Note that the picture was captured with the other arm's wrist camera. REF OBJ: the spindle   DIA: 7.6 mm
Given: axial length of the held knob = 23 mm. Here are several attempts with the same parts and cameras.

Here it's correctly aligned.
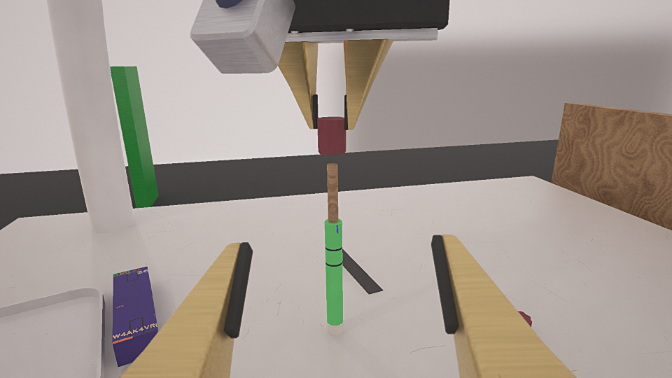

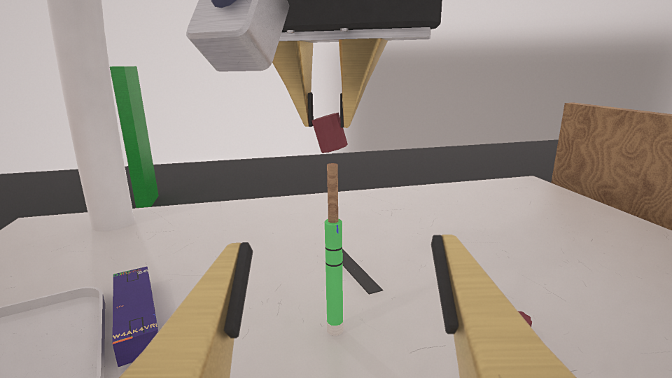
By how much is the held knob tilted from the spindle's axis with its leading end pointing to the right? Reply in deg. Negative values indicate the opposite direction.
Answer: 16
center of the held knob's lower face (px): (334, 148)
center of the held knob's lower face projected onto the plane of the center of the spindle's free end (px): (334, 163)

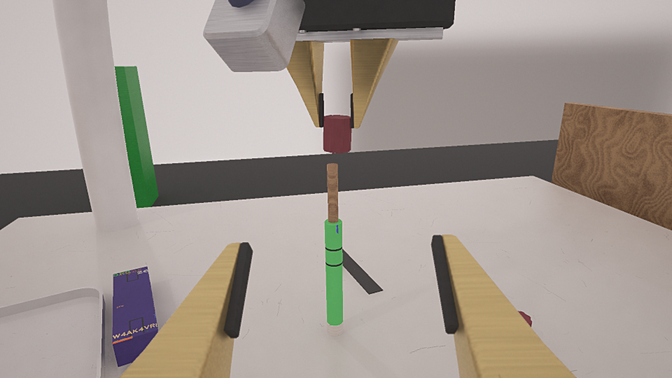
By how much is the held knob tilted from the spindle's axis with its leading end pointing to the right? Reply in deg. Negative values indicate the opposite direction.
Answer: -2
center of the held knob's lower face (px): (336, 150)
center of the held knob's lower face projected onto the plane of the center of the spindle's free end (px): (337, 163)

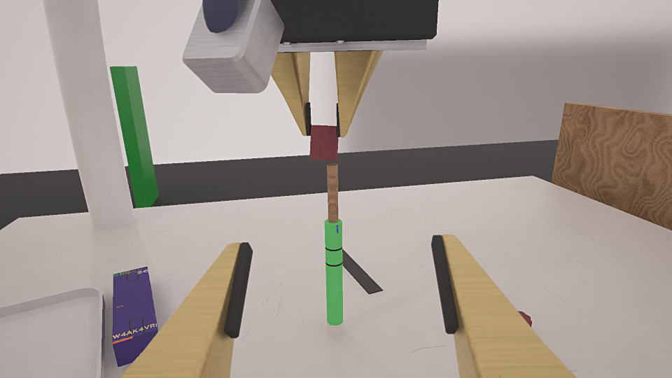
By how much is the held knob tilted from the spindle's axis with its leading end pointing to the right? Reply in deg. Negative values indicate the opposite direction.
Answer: -4
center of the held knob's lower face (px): (323, 159)
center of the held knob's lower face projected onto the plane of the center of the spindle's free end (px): (323, 163)

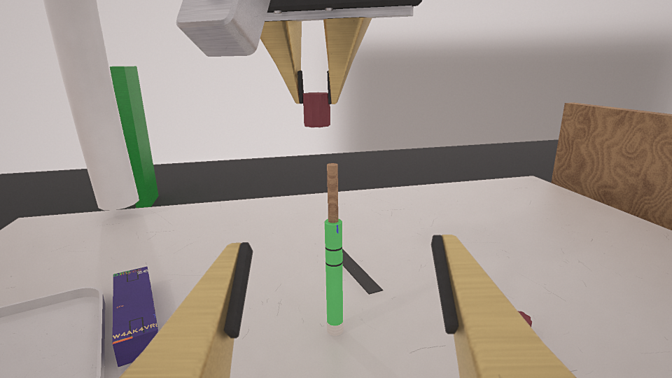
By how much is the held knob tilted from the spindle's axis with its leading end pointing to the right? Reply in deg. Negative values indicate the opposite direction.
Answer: 0
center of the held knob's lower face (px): (317, 125)
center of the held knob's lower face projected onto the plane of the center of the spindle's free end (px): (318, 157)

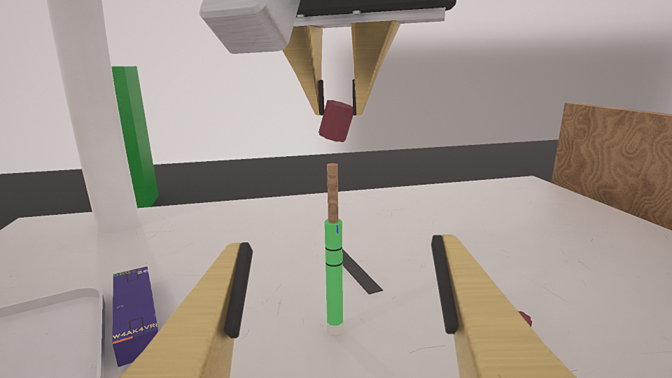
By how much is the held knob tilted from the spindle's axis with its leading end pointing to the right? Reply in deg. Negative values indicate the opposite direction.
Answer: -17
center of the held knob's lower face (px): (331, 137)
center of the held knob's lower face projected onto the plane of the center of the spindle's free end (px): (332, 163)

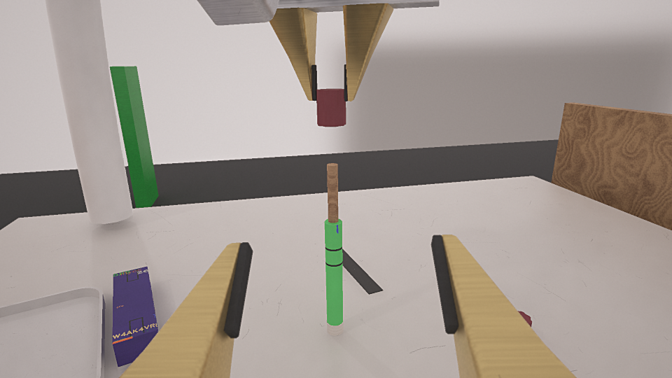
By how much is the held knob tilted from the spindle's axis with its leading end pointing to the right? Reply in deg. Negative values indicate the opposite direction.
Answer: 0
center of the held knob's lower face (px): (331, 124)
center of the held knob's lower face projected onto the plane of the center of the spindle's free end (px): (332, 164)

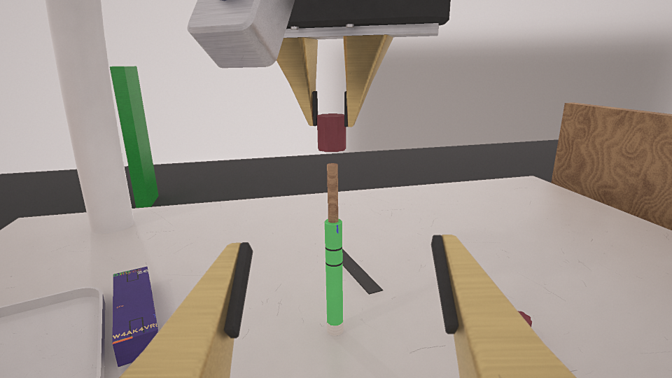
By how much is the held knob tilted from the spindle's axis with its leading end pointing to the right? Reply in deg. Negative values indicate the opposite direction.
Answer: 0
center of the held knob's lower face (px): (331, 149)
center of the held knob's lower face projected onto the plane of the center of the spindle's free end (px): (332, 165)
